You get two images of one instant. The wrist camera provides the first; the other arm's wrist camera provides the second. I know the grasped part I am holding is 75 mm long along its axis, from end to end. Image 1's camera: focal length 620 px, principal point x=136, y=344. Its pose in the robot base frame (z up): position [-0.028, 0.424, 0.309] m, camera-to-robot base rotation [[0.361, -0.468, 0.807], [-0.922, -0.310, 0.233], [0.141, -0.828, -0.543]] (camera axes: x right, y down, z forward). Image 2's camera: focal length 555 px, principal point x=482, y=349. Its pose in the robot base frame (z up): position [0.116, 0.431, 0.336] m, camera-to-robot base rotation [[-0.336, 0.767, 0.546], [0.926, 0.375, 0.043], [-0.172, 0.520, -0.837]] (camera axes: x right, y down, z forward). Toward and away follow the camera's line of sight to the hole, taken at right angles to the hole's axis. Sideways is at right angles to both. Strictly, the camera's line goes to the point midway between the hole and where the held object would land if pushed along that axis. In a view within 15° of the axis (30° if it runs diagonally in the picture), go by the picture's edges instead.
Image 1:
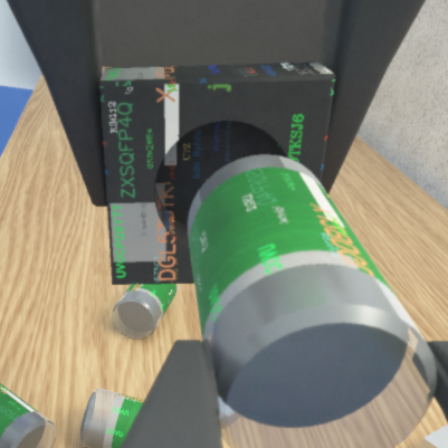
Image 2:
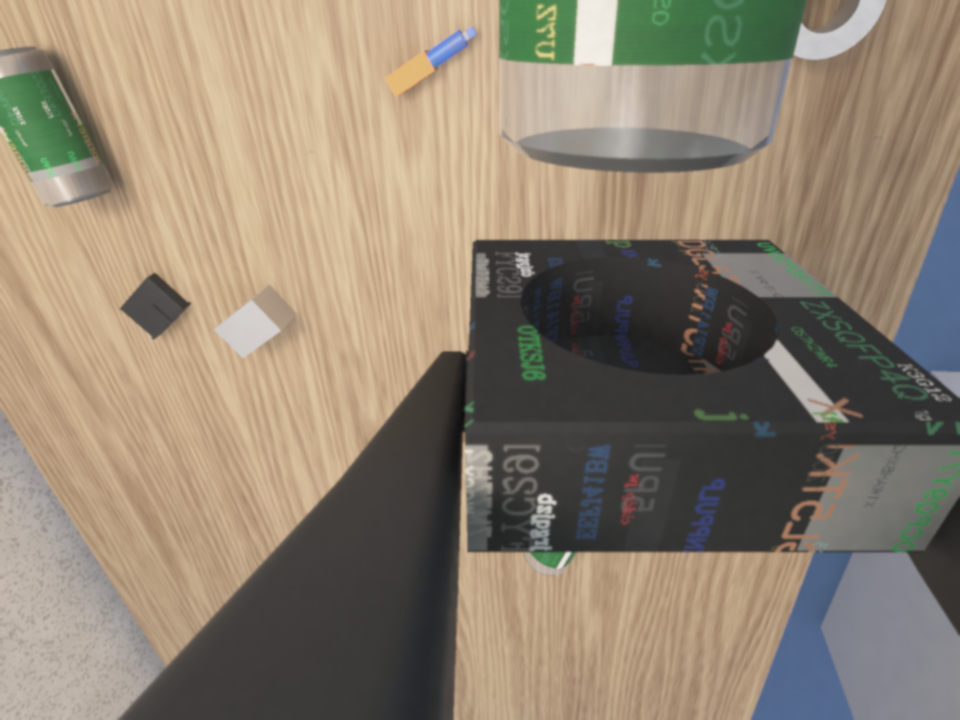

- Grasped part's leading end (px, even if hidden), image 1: x=256, y=221
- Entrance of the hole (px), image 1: x=223, y=191
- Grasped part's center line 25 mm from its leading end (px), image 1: x=272, y=265
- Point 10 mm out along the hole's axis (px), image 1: x=226, y=203
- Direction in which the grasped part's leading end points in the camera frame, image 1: [0.01, -0.56, 0.83]
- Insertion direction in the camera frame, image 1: [0.02, -0.54, 0.84]
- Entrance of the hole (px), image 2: x=643, y=304
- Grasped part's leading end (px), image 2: x=628, y=146
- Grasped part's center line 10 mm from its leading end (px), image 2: x=637, y=66
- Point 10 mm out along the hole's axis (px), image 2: x=653, y=247
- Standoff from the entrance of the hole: 25.4 mm
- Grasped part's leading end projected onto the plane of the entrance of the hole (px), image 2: x=606, y=306
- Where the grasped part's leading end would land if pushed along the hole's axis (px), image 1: x=244, y=188
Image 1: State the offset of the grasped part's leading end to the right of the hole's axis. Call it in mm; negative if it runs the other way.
6.2
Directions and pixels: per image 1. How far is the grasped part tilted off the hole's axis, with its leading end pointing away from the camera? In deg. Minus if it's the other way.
-2
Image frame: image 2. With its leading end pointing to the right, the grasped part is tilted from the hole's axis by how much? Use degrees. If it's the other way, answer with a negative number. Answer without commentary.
1
